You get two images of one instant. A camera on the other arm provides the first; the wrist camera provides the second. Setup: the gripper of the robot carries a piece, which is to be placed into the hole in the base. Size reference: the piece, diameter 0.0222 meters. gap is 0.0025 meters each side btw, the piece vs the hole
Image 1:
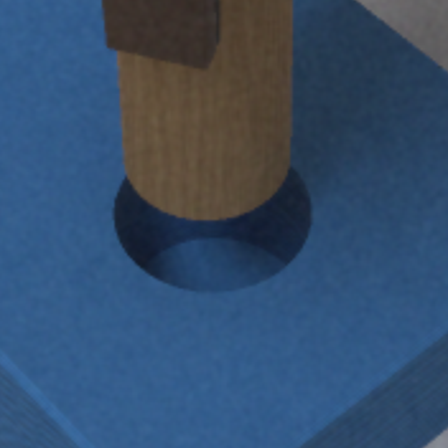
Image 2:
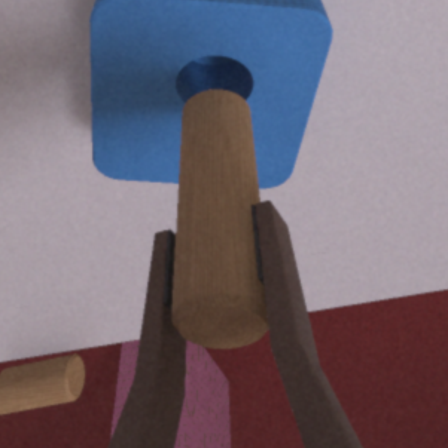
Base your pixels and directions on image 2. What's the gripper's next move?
It's lined up and straight, so guide it straight in.
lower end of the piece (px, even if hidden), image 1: (207, 162)
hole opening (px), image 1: (212, 211)
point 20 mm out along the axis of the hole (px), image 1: (211, 116)
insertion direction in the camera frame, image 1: [0.02, 0.72, 0.69]
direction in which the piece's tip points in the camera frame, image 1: [0.02, 0.73, 0.69]
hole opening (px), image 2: (214, 85)
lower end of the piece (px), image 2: (216, 110)
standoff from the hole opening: 10.2 mm
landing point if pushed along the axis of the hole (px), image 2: (215, 86)
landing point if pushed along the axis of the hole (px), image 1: (208, 210)
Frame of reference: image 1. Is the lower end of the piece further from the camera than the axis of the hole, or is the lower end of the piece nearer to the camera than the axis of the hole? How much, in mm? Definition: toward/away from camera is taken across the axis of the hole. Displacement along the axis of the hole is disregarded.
further, 0.2 mm
